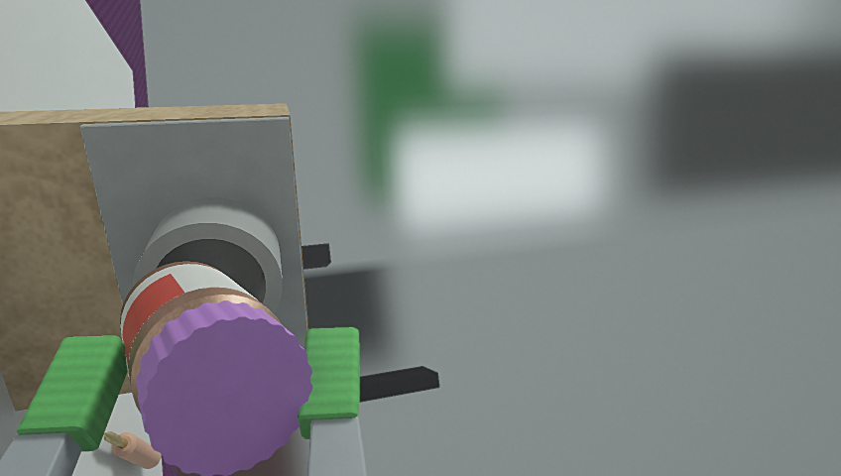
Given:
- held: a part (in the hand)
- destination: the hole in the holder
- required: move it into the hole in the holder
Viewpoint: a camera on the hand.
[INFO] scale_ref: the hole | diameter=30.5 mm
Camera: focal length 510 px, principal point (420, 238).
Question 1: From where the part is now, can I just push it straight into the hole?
Not yet. Swing the part's tail end 12° left and 17° to the far side, pivoting on its leading end. Move the part 5 mm right. Then push it straight in.

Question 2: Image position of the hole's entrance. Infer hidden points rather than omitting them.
(210, 288)

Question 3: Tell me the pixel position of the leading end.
(183, 314)

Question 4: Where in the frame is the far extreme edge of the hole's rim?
(199, 333)

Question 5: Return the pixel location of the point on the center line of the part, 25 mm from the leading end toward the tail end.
(200, 342)

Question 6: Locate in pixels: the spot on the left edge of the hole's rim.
(152, 278)

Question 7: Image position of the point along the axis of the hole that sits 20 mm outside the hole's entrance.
(203, 323)

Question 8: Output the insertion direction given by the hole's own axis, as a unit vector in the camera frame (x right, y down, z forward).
[-0.28, -0.36, 0.89]

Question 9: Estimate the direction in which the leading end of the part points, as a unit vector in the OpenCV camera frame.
[-0.54, -0.11, 0.84]

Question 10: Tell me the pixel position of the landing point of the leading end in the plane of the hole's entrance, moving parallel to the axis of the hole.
(190, 286)
